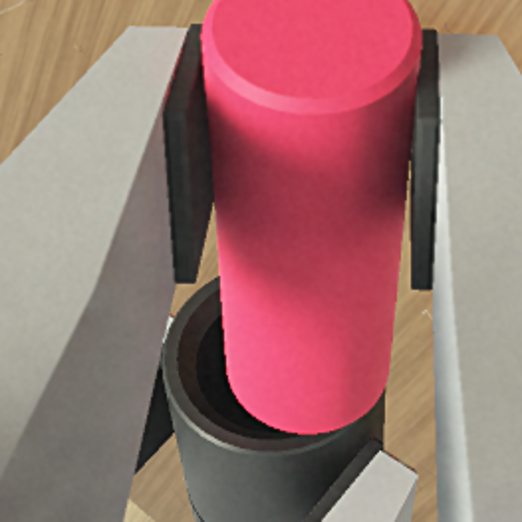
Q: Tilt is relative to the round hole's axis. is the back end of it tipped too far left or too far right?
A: right
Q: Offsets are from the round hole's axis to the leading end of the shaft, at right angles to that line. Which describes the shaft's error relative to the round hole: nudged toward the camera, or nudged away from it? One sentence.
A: It's nudged toward the camera.
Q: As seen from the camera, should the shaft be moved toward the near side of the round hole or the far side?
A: far
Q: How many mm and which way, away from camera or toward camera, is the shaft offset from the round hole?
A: 3.9 mm toward the camera.
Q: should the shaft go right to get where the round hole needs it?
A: no
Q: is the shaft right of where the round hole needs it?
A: yes
